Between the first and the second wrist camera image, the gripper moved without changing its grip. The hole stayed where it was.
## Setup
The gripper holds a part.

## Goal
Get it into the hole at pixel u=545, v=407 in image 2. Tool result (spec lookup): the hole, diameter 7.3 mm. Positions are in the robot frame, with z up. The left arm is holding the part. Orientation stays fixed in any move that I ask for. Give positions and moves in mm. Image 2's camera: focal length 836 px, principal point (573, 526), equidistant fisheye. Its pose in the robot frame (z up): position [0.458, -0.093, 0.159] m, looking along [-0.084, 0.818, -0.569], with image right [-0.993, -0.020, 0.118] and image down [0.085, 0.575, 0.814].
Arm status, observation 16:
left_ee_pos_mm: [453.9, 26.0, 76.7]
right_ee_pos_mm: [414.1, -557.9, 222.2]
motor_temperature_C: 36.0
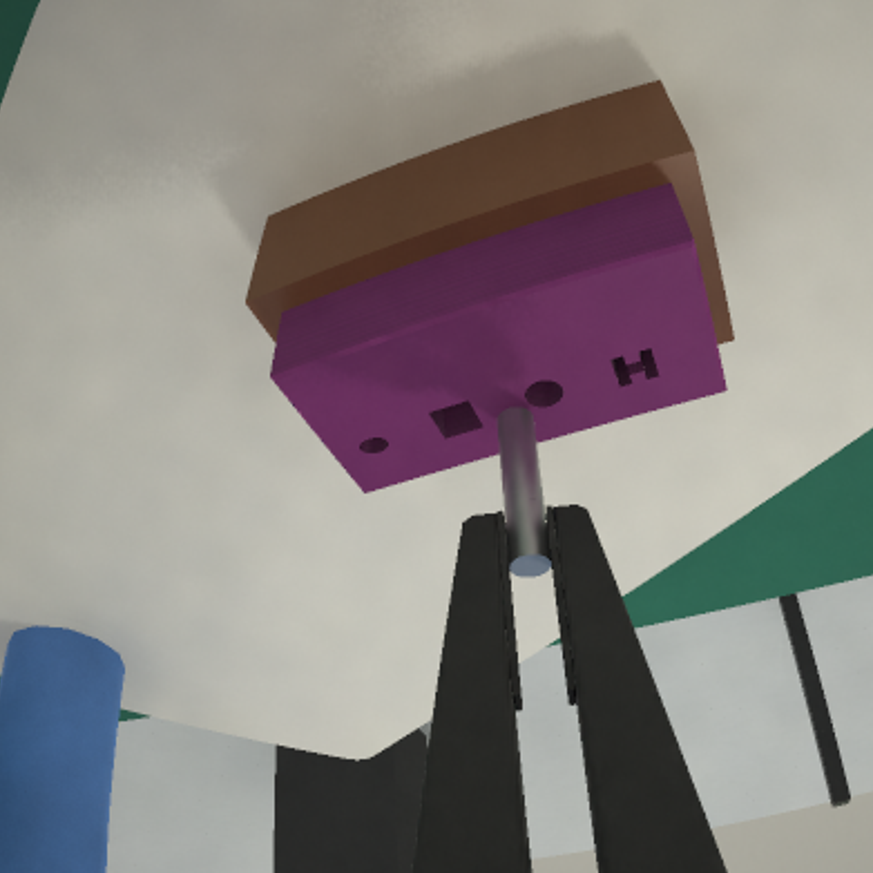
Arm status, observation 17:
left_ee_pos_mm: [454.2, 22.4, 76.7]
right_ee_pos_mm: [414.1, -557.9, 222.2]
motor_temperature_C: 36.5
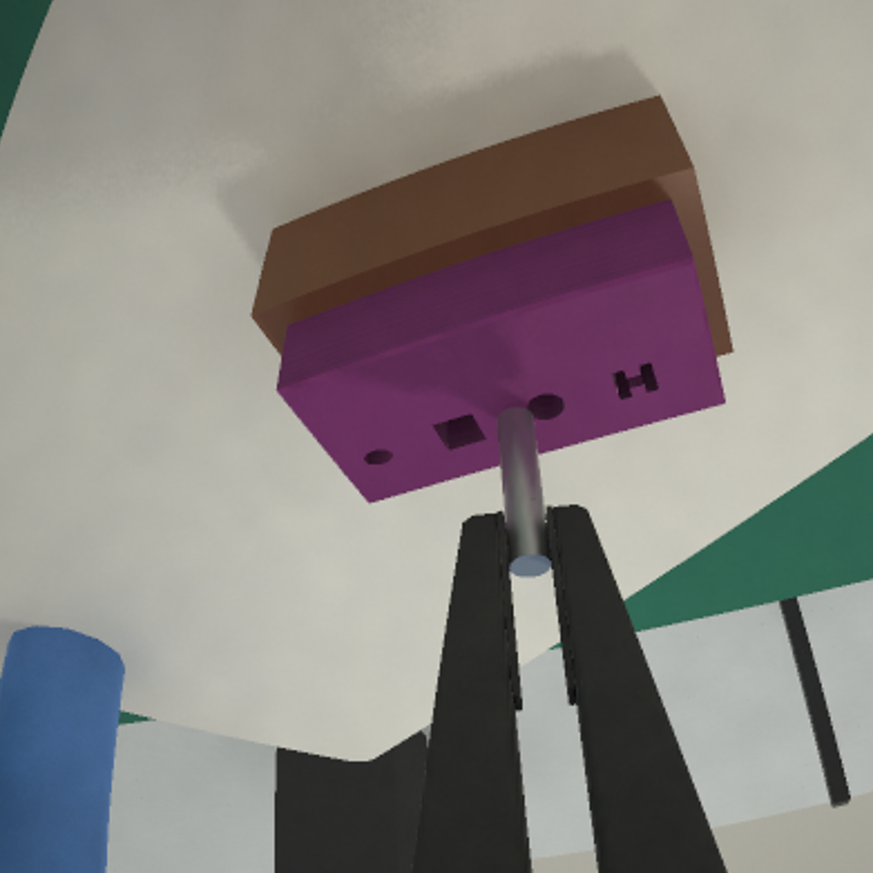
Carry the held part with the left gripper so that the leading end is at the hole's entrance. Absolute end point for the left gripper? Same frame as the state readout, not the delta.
[448.1, 21.5, 74.8]

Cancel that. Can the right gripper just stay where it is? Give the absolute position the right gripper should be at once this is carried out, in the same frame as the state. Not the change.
[414.1, -557.9, 222.2]

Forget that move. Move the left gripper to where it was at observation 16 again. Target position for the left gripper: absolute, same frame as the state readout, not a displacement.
[453.9, 26.0, 76.7]

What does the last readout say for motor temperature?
36.5 C
